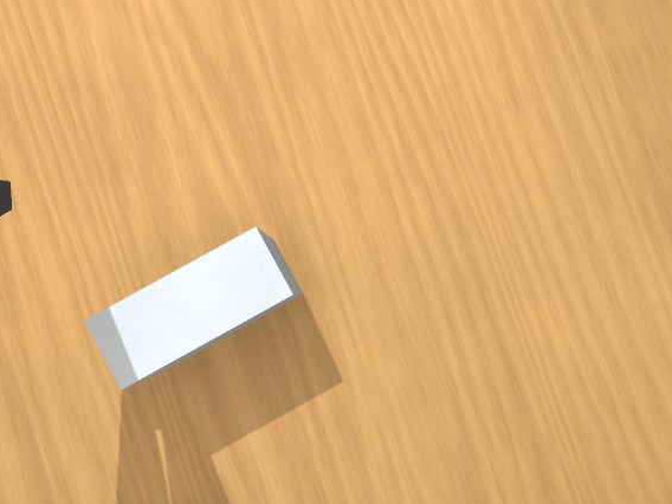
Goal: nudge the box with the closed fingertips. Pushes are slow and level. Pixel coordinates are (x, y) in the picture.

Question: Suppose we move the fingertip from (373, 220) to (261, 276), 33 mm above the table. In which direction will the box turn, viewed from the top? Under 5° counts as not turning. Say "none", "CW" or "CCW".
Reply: none
